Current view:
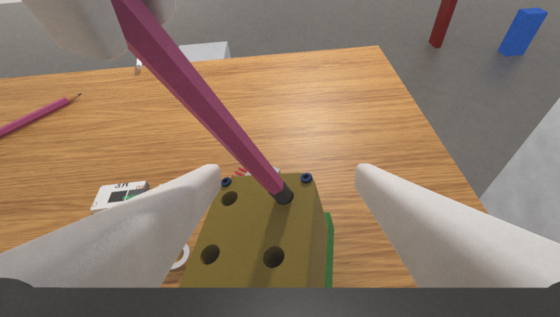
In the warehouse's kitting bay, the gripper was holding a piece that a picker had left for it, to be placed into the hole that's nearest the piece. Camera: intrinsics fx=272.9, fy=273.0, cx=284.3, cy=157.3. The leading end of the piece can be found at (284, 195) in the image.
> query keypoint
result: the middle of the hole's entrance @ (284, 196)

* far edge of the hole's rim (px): (281, 190)
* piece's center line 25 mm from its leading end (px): (266, 176)
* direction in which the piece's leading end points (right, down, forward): [0.33, 0.49, 0.81]
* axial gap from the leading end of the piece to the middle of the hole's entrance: 1.1 mm
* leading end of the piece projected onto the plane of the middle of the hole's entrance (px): (284, 197)
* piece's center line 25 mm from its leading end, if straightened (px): (270, 165)
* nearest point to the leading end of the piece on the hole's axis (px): (284, 195)
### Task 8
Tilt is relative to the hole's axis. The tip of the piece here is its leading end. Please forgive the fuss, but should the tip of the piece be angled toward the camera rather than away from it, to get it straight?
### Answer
Yes
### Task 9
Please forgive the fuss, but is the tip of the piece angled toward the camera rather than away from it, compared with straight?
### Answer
No
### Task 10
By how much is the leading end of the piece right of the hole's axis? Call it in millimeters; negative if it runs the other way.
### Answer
-0.1
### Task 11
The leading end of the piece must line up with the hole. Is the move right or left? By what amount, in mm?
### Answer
0.1 mm right
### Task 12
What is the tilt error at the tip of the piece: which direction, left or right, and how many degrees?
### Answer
Right, 8.5°
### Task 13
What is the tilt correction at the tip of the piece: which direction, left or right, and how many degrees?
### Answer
Left, 8.5°
